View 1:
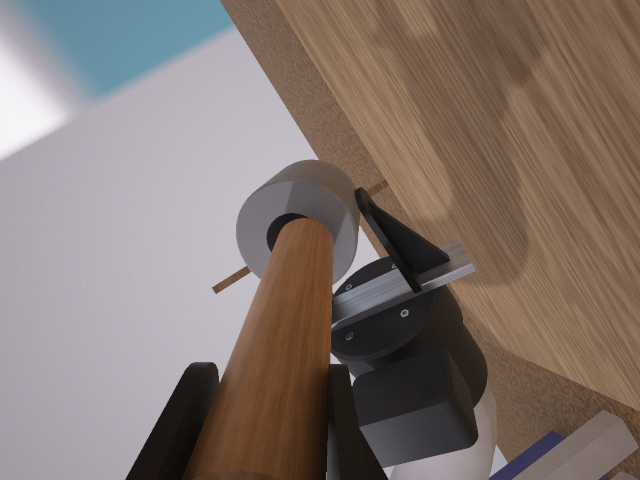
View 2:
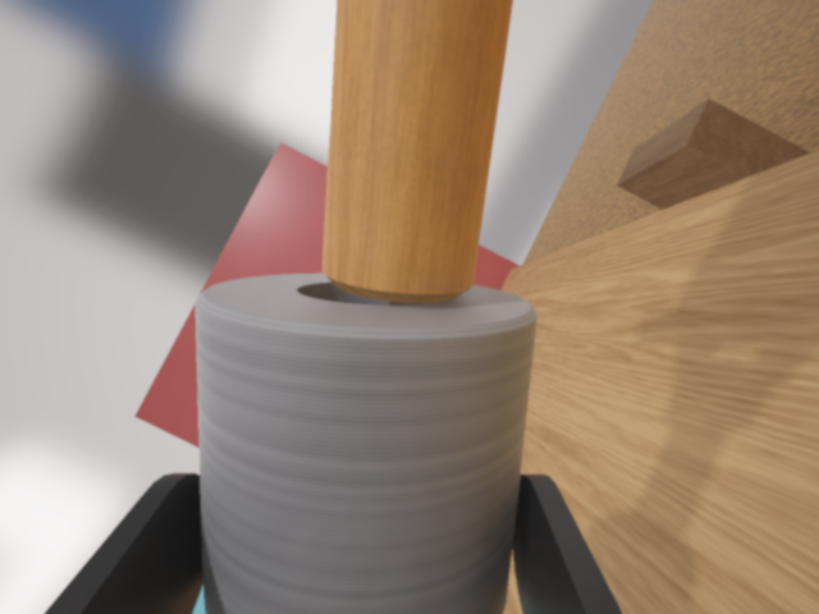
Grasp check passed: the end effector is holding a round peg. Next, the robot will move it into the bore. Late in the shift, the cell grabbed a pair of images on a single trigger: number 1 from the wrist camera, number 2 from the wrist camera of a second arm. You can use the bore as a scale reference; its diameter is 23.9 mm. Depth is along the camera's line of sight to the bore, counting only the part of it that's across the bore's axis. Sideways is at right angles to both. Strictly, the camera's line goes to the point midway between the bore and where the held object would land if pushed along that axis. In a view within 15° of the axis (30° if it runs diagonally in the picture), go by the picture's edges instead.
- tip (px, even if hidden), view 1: (305, 242)
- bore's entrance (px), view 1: (294, 240)
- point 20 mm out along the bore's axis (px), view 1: (283, 260)
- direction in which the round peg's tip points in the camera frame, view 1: [0.06, -0.41, 0.91]
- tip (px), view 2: (397, 286)
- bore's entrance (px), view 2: (371, 291)
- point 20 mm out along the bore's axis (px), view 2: (376, 165)
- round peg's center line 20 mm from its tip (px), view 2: (410, 152)
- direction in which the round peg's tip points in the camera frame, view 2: [-0.10, 0.96, 0.26]
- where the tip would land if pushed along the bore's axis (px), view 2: (396, 295)
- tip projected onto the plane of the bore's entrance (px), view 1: (306, 241)
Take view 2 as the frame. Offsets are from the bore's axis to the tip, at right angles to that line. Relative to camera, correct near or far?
Far
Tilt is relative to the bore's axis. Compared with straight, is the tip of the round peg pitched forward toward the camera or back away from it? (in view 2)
The tip is pitched back away from the camera.
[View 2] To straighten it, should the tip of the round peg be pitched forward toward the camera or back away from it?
The tip should be pitched forward toward the camera.
